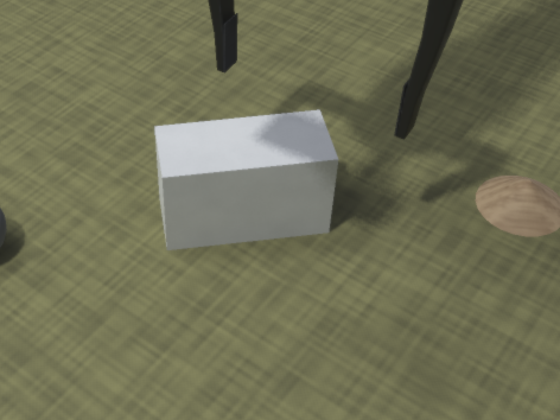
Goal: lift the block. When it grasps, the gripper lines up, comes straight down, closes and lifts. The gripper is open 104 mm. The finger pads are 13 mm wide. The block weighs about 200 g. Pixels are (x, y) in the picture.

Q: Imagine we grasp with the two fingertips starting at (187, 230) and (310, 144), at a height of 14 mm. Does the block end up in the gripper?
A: No
